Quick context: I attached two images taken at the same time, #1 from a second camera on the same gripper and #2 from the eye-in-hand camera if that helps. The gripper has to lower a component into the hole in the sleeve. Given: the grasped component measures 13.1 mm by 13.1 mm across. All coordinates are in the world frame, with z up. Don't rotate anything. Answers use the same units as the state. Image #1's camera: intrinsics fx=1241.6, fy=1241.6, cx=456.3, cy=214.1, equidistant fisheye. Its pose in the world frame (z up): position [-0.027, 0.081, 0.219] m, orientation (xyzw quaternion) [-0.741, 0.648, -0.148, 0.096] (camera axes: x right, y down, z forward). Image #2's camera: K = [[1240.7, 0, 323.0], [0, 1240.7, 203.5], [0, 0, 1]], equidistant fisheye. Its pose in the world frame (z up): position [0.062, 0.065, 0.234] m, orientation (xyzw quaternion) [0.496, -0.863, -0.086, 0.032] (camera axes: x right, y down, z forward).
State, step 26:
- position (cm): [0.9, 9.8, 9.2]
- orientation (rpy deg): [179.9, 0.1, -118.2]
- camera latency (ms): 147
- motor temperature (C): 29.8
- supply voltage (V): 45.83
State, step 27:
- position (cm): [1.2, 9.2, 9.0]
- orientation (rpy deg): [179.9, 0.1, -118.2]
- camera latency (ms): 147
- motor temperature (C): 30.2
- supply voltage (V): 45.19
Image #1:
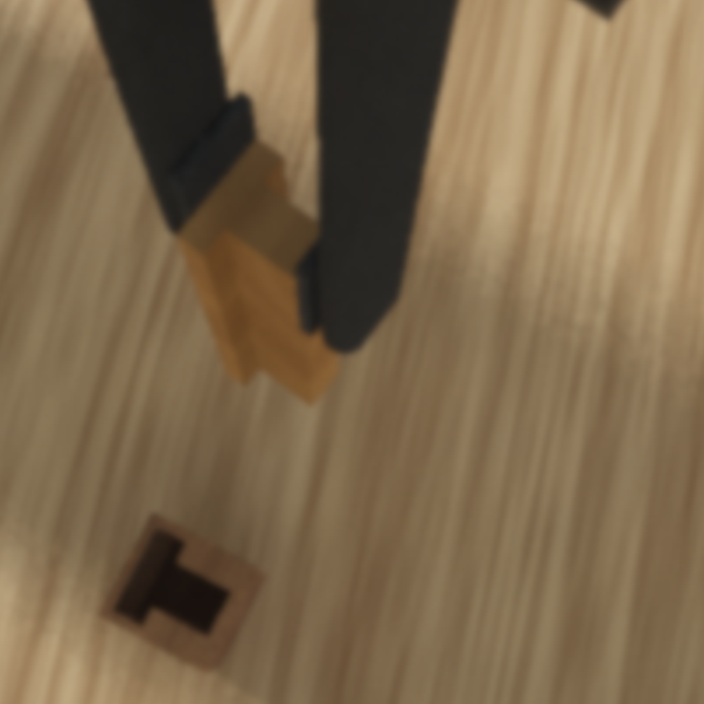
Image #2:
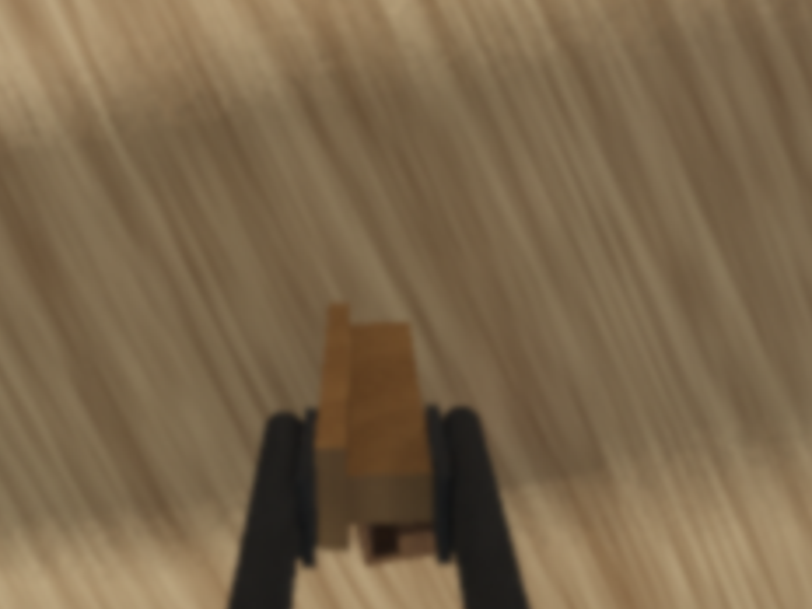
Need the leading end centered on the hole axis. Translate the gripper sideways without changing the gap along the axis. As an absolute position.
[-2.3, 10.5, 9.0]

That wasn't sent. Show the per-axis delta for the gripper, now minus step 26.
[0.3, -0.6, -0.2]
